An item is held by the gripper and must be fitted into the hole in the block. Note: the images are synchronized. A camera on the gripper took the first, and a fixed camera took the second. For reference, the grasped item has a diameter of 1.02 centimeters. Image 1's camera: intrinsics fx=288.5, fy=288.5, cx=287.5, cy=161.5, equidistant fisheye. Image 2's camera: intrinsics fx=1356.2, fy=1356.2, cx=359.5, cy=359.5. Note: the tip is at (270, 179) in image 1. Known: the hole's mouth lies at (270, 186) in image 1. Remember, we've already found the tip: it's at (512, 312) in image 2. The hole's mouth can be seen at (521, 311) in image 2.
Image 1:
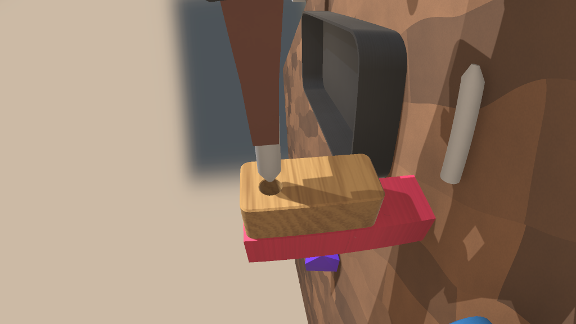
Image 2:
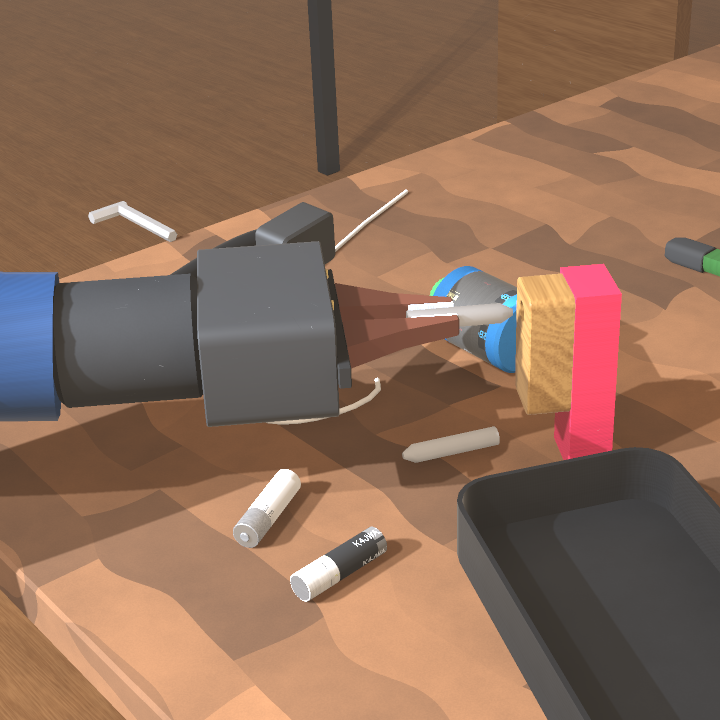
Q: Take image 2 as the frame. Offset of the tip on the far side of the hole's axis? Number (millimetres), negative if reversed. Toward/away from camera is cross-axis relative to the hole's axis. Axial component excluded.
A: 0.0
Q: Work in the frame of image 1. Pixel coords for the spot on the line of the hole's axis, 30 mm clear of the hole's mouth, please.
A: (266, 133)
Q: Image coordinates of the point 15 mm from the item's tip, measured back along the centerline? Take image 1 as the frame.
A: (268, 153)
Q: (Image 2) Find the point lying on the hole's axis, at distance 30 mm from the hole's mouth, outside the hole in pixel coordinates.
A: (462, 316)
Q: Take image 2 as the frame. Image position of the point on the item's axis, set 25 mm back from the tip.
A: (463, 316)
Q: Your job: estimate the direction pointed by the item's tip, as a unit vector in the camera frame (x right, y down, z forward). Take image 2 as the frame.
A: [0.99, -0.09, 0.07]
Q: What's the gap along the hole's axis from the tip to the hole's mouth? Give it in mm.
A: 4.8 mm
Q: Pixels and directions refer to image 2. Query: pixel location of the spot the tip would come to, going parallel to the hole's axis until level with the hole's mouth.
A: (521, 311)
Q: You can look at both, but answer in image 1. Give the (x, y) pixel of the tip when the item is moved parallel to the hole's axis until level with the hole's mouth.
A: (270, 186)
